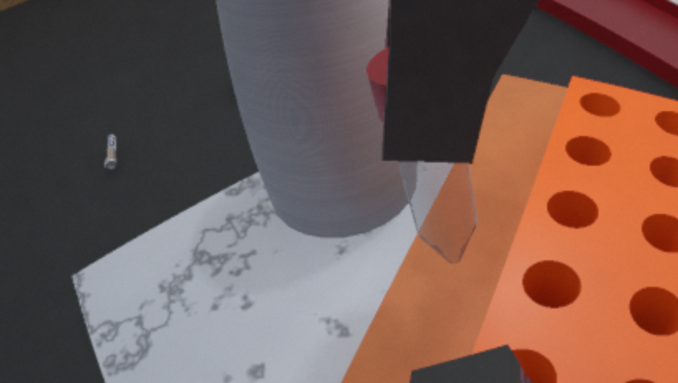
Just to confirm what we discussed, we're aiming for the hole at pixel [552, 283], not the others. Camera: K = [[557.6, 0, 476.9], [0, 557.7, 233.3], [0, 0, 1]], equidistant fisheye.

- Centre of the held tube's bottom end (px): (454, 258)
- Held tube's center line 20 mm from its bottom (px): (443, 210)
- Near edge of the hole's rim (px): (550, 308)
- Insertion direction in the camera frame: [-0.03, 0.67, 0.74]
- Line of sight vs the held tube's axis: 41°
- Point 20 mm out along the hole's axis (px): (561, 241)
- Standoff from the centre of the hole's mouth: 10 mm
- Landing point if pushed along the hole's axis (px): (454, 279)
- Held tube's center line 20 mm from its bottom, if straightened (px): (454, 211)

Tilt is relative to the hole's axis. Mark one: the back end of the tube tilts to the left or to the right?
left

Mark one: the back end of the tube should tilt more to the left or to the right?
right
